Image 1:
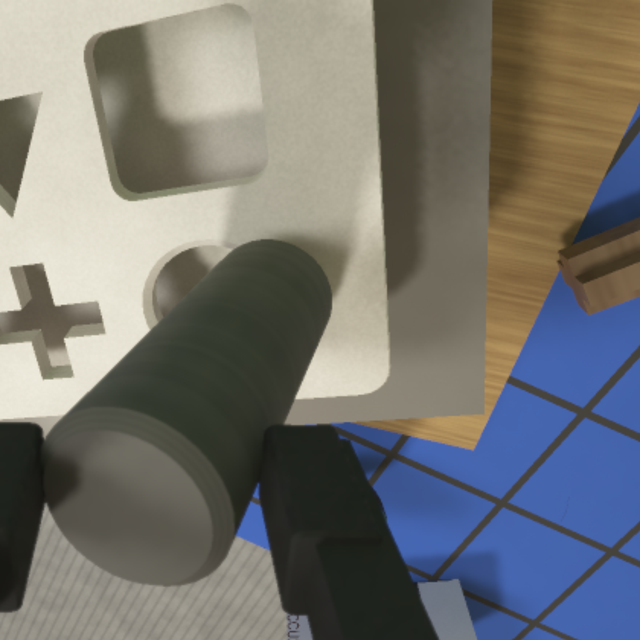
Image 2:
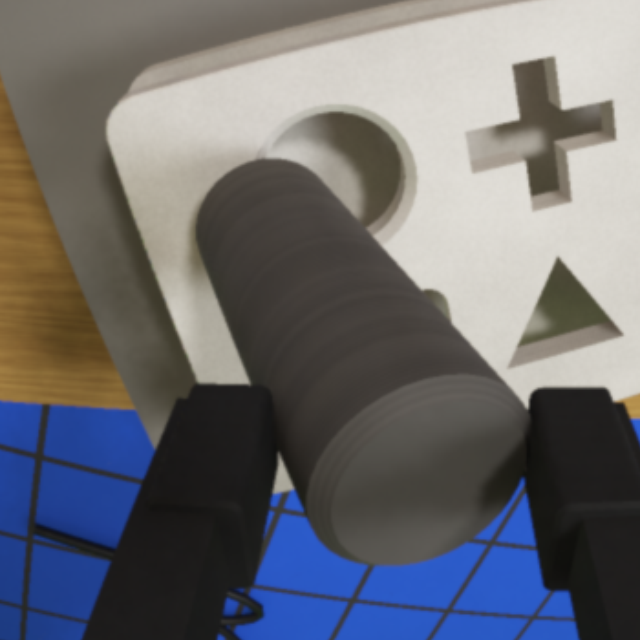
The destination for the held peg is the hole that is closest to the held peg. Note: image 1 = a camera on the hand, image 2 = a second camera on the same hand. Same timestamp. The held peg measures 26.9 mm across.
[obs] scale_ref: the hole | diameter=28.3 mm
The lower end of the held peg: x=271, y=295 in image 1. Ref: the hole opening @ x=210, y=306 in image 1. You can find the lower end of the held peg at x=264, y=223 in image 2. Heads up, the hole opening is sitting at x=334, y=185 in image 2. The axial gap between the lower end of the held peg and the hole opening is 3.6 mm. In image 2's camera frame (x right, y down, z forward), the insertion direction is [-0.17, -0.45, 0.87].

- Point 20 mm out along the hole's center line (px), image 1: x=199, y=344
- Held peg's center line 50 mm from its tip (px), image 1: x=195, y=406
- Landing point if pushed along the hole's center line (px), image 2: x=264, y=215
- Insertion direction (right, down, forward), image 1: [0.18, -0.43, 0.88]
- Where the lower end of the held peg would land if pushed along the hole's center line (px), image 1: x=271, y=289
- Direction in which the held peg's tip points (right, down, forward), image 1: [0.39, -0.40, 0.83]
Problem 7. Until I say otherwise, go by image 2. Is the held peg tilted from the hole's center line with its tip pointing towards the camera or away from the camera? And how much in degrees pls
Towards, 2 degrees
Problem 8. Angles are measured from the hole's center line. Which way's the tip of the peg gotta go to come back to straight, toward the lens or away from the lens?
Away
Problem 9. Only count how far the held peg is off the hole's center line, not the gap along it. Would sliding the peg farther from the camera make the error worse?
Yes
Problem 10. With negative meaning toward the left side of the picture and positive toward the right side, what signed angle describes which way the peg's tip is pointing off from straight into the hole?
-12°
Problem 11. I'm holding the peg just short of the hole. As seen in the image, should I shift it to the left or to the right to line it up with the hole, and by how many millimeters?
To the right, 14.1 mm
